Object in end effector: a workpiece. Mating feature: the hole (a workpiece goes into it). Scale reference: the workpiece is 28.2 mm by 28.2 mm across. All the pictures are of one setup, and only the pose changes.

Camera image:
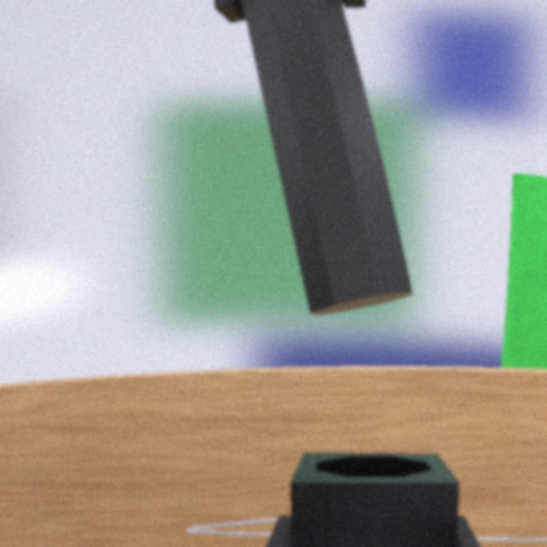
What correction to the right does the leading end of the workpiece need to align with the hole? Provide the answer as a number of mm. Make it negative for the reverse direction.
2.9

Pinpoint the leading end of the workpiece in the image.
(363, 303)

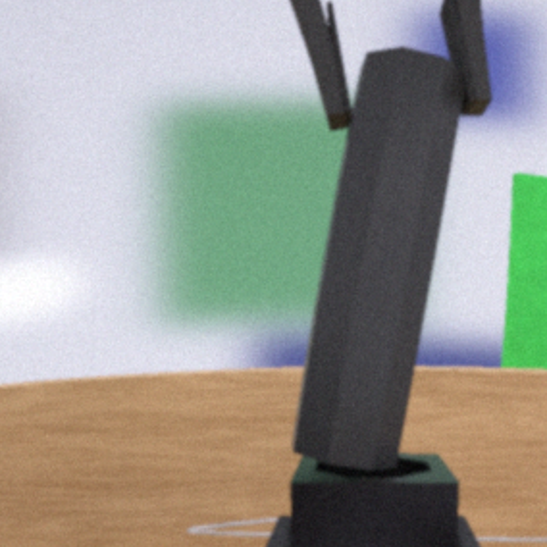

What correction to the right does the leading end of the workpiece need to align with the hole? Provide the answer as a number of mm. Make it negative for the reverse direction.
8.4

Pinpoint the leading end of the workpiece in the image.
(342, 455)

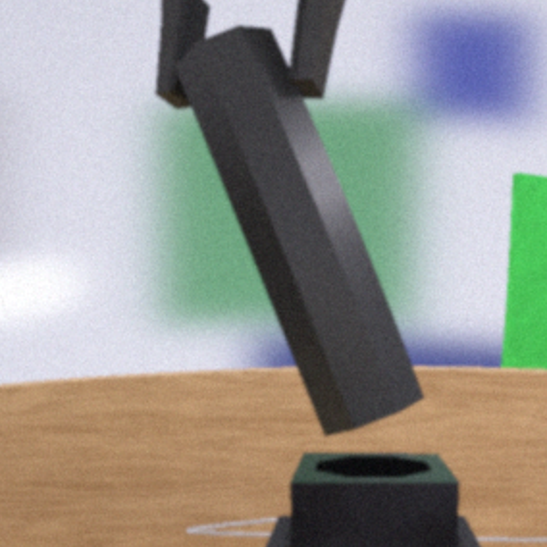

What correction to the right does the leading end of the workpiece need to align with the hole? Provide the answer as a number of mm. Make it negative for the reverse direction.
-0.1

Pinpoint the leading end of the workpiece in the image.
(373, 414)

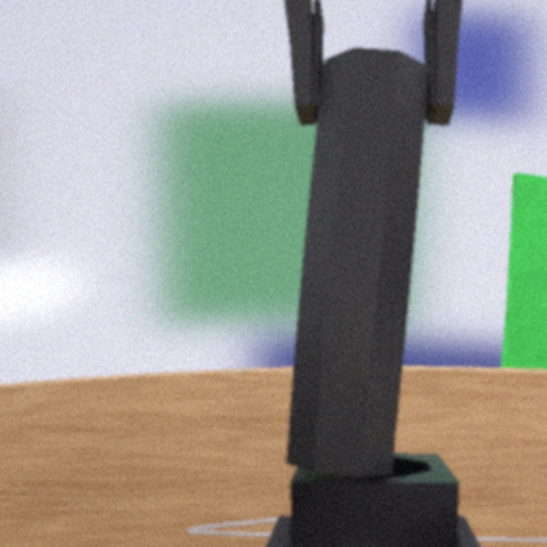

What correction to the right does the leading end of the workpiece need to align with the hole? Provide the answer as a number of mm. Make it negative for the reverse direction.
9.1

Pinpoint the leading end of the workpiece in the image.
(340, 464)
